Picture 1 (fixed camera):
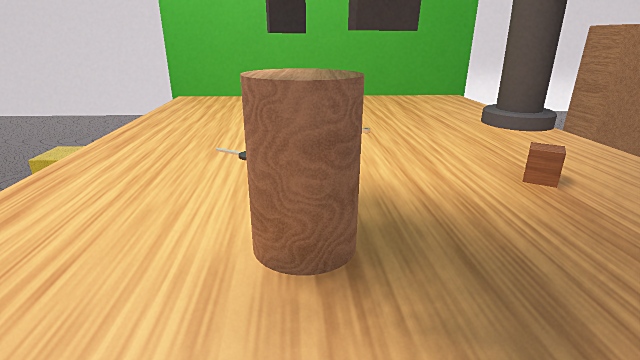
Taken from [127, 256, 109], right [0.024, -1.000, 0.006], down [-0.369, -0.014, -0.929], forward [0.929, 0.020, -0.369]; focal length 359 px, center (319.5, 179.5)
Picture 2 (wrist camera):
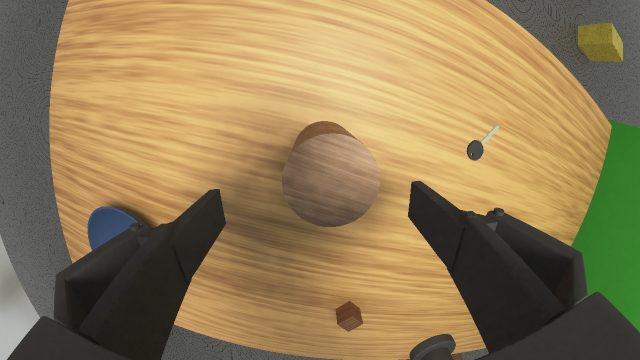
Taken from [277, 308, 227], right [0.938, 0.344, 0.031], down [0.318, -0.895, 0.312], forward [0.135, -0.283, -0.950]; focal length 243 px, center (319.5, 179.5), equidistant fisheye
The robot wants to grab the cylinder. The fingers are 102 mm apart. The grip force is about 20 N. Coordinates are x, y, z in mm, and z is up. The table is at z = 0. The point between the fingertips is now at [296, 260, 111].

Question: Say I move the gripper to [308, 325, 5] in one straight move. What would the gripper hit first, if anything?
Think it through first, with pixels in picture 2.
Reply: Path of the gripper's tip: [316, 204] to [350, 97]
Height above the table: 111 mm to 5 mm
Nothing is in the way.
Answer: Nothing

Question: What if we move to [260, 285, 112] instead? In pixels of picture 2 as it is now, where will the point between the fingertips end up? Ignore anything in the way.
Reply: [262, 137]

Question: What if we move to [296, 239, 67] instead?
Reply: [305, 204]

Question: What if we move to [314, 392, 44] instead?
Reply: [395, 24]

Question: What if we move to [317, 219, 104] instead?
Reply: [325, 265]
